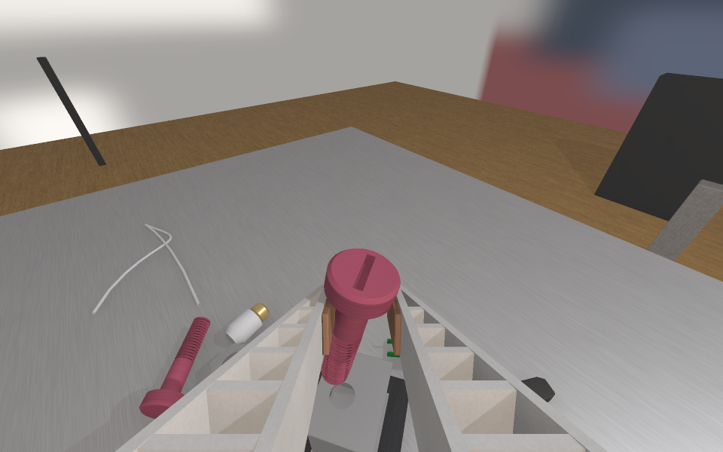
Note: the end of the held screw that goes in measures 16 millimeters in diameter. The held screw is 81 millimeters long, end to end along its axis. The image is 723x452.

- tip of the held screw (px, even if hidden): (335, 371)
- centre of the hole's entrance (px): (342, 395)
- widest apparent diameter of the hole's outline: 27 px
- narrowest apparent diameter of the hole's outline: 25 px
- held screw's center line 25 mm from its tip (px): (342, 347)
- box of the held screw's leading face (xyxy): [322, 358, 347, 384]
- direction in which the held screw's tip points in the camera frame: [-0.20, 0.79, 0.58]
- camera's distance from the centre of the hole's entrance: 22.0 cm
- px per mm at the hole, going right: 1.5
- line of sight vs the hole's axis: 23 deg
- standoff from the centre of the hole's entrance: 38.7 mm
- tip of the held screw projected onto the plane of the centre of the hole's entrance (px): (338, 401)

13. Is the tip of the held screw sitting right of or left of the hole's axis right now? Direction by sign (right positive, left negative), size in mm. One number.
-2.9

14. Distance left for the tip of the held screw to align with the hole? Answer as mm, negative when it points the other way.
-2.9

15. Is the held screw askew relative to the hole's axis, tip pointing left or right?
left

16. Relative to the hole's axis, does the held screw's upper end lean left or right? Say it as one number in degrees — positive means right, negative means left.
12

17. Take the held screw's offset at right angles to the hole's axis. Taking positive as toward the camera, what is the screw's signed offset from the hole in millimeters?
+3.2 mm

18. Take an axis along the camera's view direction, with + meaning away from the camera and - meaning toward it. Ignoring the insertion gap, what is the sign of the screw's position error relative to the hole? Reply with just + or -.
-
